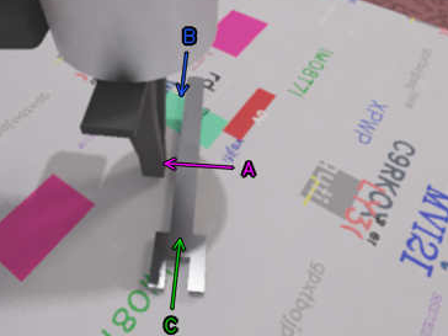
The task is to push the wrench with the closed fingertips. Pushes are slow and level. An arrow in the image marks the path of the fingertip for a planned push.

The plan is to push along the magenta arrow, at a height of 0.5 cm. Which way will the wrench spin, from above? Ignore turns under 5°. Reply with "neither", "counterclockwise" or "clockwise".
counterclockwise
